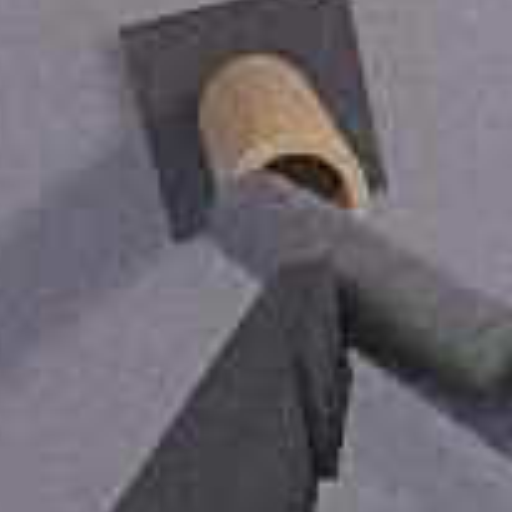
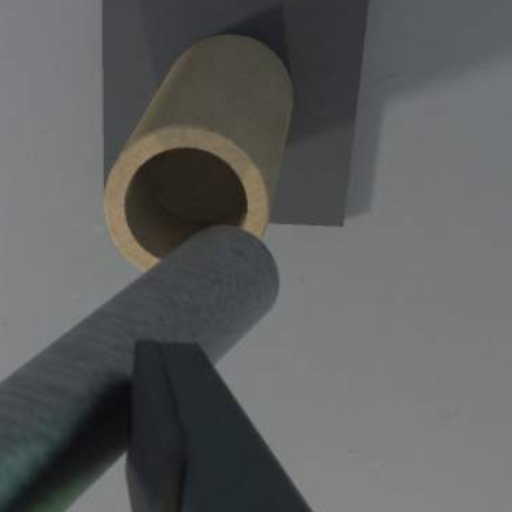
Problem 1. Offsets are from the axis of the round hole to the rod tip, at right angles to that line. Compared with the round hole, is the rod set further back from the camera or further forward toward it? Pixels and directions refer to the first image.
Further forward
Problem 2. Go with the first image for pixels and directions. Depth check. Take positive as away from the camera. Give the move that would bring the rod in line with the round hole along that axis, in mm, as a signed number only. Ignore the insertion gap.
+6
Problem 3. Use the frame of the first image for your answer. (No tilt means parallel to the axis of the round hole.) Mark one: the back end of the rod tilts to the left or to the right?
right
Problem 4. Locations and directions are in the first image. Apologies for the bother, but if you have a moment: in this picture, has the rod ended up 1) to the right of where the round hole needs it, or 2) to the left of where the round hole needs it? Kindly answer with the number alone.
2
